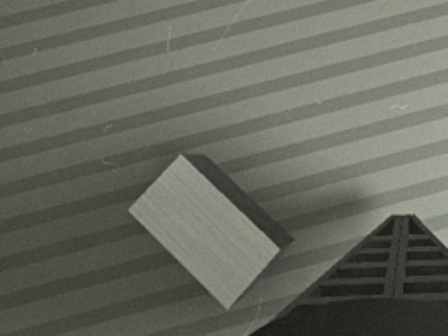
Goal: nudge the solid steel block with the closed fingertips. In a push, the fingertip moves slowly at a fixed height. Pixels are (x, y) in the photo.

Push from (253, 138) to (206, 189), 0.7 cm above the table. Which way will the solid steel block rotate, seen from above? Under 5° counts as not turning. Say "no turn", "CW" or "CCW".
CCW
